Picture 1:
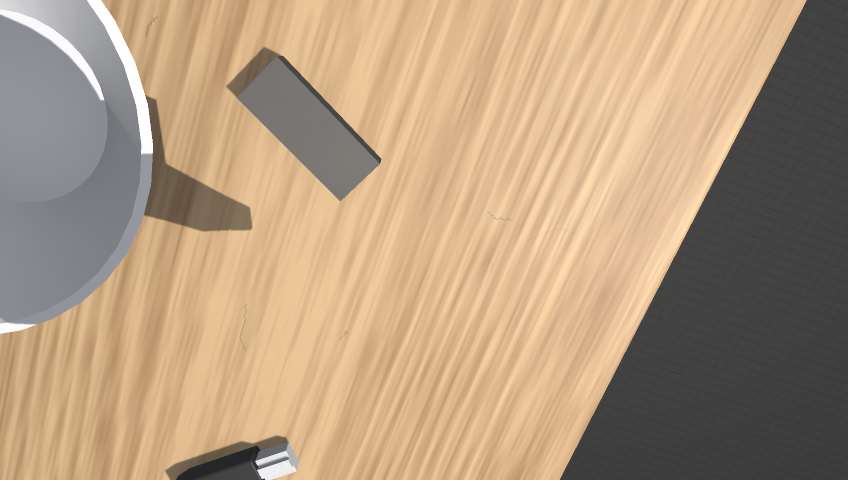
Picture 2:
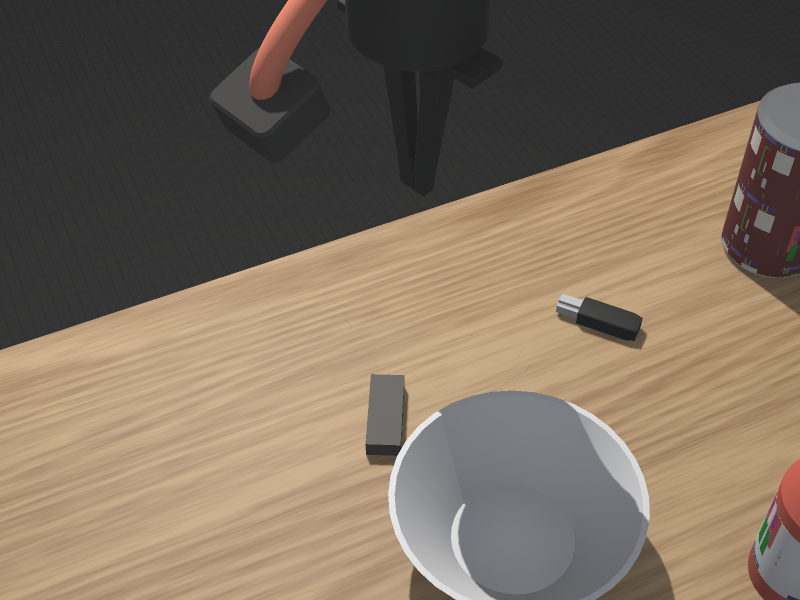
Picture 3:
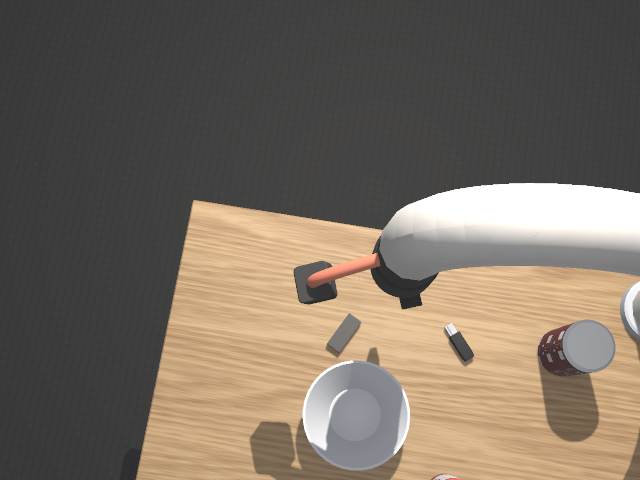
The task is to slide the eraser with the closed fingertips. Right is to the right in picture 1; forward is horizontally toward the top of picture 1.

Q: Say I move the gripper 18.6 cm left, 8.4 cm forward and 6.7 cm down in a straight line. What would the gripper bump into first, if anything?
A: Nothing
